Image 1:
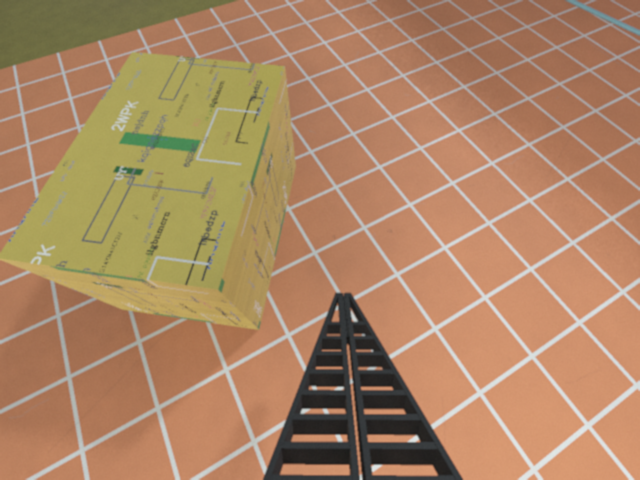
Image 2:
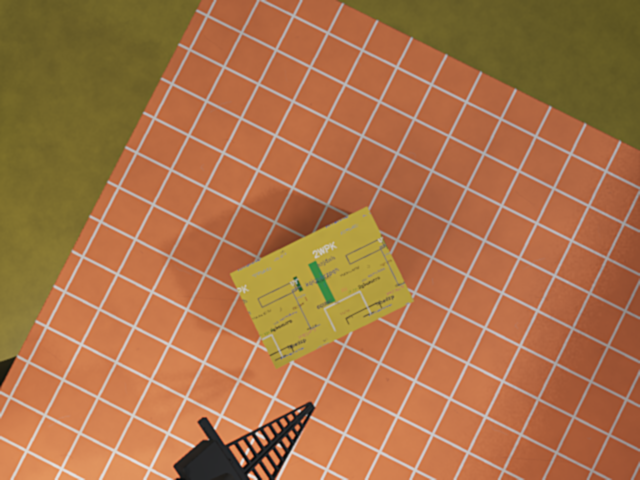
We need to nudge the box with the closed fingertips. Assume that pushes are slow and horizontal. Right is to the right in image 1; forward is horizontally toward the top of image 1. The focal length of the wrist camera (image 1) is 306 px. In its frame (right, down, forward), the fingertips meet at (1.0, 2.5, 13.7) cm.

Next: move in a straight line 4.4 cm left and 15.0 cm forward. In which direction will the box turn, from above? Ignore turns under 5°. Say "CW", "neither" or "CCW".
CCW

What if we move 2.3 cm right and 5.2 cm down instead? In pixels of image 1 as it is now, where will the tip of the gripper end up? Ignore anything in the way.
(375, 320)

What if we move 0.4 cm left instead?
(334, 296)

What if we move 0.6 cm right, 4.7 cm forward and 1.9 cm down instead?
(347, 224)
